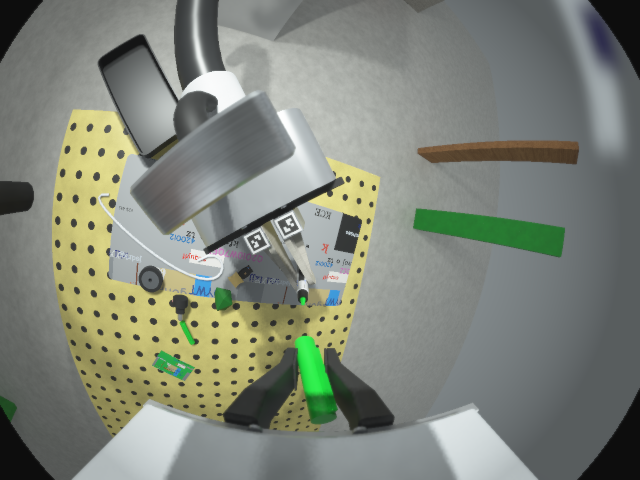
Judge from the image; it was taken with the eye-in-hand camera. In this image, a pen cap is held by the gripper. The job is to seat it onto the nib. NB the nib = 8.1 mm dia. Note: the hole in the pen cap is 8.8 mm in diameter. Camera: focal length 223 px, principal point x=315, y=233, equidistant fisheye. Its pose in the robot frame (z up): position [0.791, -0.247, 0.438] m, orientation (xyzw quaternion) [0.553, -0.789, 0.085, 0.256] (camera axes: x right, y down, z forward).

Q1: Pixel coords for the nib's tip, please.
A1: x=303, y=304
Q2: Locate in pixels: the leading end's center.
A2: x=304, y=342
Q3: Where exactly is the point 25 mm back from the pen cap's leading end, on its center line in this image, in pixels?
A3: x=312, y=374
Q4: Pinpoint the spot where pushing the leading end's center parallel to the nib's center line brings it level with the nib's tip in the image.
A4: x=303, y=311
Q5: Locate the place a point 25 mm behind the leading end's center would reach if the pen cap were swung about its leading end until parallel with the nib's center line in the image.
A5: x=306, y=374
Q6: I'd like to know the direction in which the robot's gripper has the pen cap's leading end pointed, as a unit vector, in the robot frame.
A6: [0.08, -0.34, -0.94]
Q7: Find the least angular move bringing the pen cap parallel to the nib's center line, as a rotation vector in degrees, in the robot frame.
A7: [-7, 2, -1]
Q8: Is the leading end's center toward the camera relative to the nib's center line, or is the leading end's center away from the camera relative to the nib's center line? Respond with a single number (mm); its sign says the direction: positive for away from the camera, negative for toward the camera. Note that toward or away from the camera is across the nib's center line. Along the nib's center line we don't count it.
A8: 7.0
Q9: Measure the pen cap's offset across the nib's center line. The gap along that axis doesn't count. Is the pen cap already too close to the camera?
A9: No
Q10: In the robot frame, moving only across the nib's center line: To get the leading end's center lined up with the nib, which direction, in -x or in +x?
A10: +x
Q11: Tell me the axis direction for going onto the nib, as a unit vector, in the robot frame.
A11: [0.04, -0.46, -0.89]
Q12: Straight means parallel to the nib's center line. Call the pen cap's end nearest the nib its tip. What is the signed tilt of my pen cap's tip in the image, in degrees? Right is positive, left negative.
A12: -7°
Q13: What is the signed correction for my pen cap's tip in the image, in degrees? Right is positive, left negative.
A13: 7°
